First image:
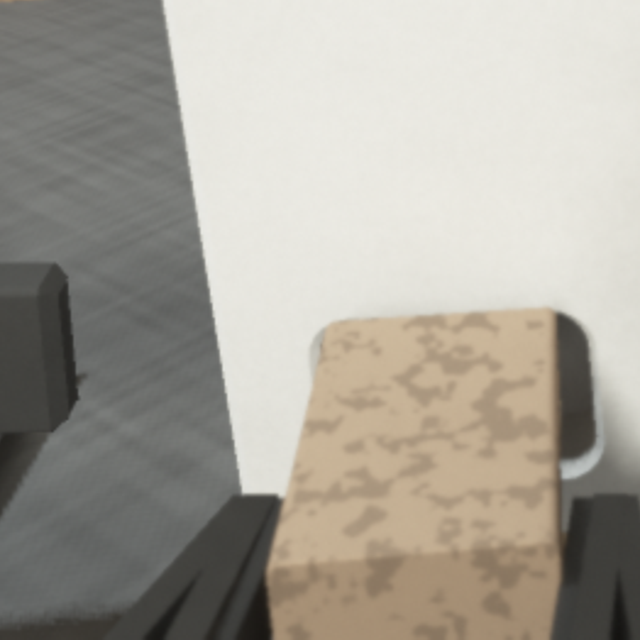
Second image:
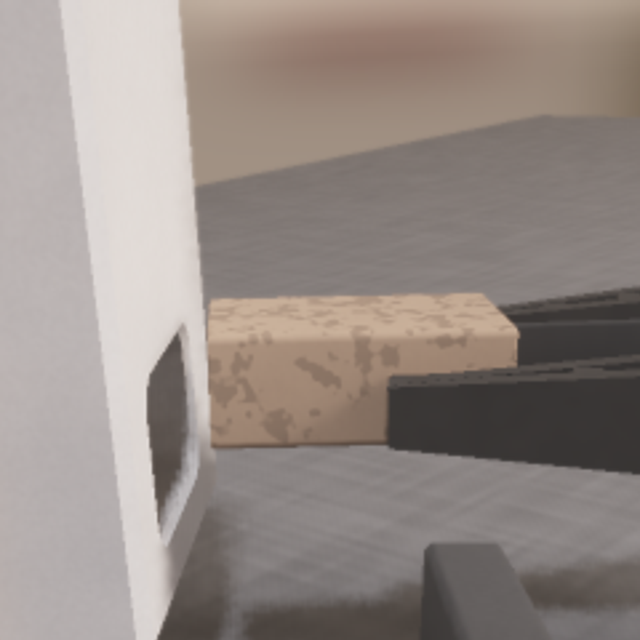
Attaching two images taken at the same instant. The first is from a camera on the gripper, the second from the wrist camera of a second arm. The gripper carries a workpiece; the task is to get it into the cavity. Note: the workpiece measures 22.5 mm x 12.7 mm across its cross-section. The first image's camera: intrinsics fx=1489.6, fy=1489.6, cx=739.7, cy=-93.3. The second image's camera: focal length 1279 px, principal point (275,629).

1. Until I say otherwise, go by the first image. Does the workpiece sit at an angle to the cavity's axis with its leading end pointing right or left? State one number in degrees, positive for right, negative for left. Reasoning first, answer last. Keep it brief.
Leading end at (445,367)
30 mm back along its center line: (422,587)
If it were straight, that would be at (374,579)
The difference has a component of 47.7 px right
At about 12.39 px/mm, that's 47.7 / 12.39 = 3.8 mm
Its back end leans asin(3.8 / 30) = 7° that way, so its leading end points left
Answer: -7
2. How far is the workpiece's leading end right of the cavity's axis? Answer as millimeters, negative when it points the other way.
-2.2
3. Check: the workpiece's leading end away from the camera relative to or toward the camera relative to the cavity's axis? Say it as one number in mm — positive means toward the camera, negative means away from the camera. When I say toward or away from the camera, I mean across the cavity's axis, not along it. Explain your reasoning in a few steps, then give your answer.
The first image: leading end at (445,367), cavity at (457,400)
The second image: leading end at (210,371), cavity at (175,430)
Let g be the gap along the axis, d the offset away from the first image's camera, and s the offset to the right in the first image
s ≈ -2.2 mm
In the first image it looks -2.6 mm out along the axis: 0.58 g + 0.81 d + 0.01 s = -2.6
In the second image it looks 4.3 mm out along the axis: 0.98 g - 0.01 d + 0.18 s = 4.3
Solving: g = 4.7 mm, d = -6.6 mm
Answer: 6.6
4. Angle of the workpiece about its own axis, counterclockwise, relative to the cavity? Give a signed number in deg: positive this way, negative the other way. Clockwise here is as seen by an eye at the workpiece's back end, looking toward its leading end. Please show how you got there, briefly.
Across its leading end, its midline runs from (330,376) to (558,359)
Matched to the cavity, that would run from (331,380) to (558,355)
So it's rolled about 3° clockwise
Answer: -3
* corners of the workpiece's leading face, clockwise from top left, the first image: (325,320), (556,305), (560,413), (335,430)
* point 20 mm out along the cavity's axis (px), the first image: (417,529)
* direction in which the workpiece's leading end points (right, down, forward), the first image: [-0.12, -0.30, 0.94]
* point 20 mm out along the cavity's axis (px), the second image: (343,426)
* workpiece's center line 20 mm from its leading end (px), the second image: (382,366)
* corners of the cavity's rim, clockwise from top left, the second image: (187,323), (199,463), (162,549), (145,389)
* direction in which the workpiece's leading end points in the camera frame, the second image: [-1.00, 0.03, -0.02]
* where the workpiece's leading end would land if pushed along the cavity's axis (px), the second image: (170,372)
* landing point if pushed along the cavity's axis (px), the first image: (454,341)
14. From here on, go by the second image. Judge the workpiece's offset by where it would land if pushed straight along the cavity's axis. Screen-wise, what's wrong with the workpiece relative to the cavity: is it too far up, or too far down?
It's too far up on the screen.
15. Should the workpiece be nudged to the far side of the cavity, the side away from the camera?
Yes
